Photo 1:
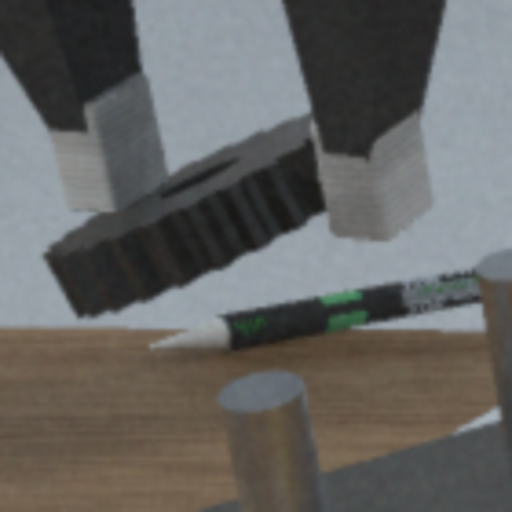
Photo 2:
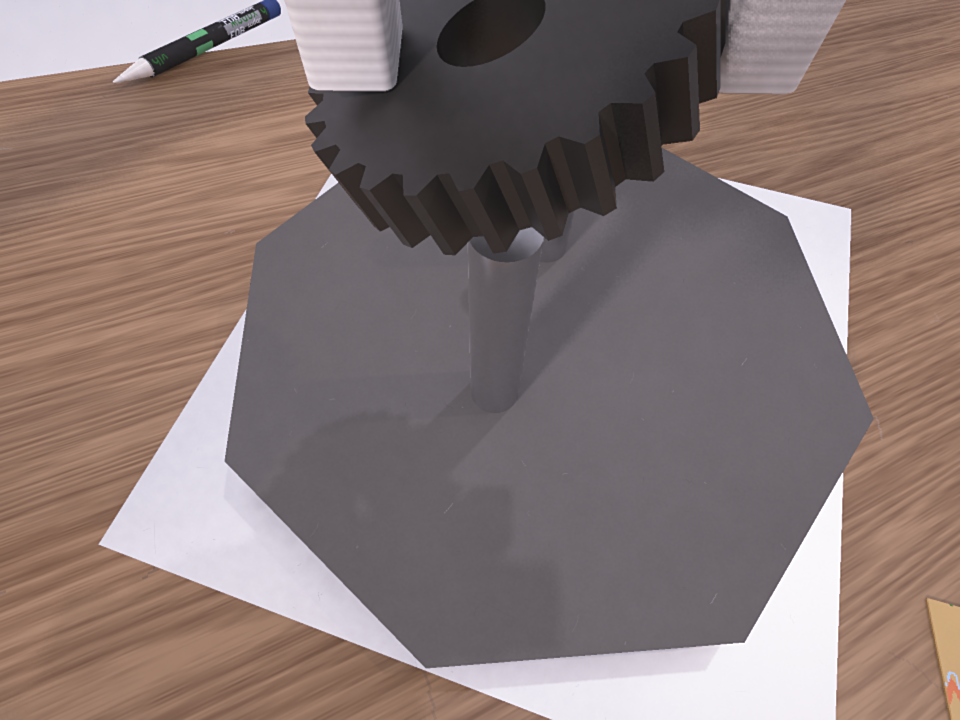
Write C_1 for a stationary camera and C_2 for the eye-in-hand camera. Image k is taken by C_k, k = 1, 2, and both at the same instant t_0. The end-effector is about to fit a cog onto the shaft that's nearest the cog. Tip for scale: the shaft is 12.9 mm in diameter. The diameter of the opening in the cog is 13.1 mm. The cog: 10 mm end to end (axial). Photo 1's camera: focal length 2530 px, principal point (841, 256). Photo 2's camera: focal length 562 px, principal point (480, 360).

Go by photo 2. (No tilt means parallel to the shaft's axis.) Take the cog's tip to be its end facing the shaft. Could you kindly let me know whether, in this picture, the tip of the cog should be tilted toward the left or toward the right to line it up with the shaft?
The tip should be tilted toward the left.
